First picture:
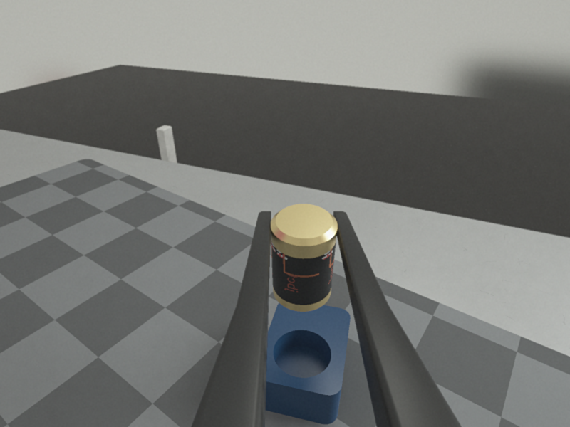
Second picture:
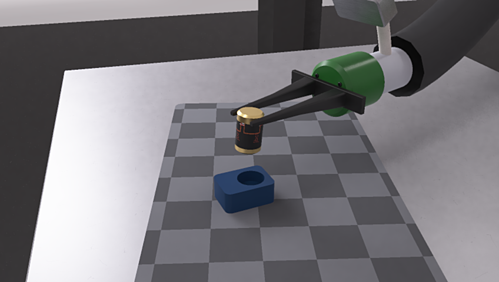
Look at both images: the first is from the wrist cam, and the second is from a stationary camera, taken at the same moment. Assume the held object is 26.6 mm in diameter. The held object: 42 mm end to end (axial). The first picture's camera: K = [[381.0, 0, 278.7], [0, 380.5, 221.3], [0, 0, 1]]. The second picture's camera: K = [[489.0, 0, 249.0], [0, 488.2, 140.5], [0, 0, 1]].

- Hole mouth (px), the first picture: (302, 352)
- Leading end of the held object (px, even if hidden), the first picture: (301, 291)
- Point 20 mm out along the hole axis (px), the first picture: (303, 324)
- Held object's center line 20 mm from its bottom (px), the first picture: (302, 259)
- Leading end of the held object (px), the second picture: (247, 149)
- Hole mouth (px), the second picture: (250, 177)
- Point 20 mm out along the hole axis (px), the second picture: (250, 161)
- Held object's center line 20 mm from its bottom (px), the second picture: (249, 131)
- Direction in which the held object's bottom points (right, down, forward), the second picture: [-0.08, 0.90, 0.42]
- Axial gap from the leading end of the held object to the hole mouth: 36.3 mm
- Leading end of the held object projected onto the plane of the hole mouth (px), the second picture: (247, 179)
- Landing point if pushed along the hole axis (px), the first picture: (299, 344)

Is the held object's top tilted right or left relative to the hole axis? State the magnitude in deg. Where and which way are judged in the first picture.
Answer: 0.3° left

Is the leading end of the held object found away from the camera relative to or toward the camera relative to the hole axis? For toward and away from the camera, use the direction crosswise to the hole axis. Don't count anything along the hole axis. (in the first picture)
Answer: Away

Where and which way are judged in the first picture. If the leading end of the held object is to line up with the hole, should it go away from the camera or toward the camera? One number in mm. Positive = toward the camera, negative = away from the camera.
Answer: 4.7

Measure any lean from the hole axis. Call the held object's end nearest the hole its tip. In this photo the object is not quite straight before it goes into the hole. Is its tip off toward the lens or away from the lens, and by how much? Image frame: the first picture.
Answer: Away from the lens, 5.3°

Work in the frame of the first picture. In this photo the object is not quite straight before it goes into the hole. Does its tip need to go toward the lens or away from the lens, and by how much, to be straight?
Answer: Toward the lens, 5.3°
